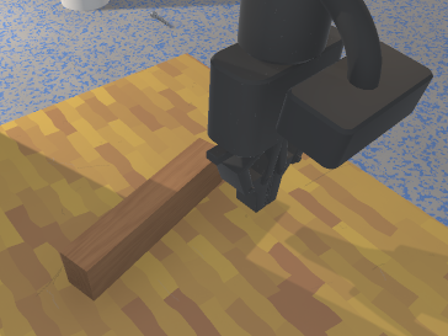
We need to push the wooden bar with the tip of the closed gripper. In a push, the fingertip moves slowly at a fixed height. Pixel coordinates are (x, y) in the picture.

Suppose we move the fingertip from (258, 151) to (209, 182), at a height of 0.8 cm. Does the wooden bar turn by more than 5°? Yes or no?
No
